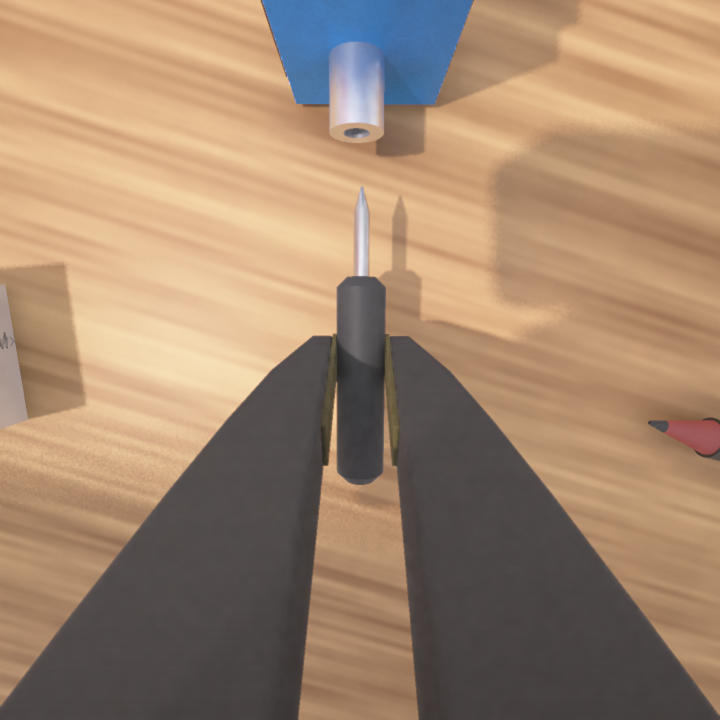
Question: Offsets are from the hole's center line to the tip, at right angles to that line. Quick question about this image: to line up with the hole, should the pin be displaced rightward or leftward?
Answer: It should be displaced leftward.
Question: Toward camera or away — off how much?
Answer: 2 mm away from the camera.
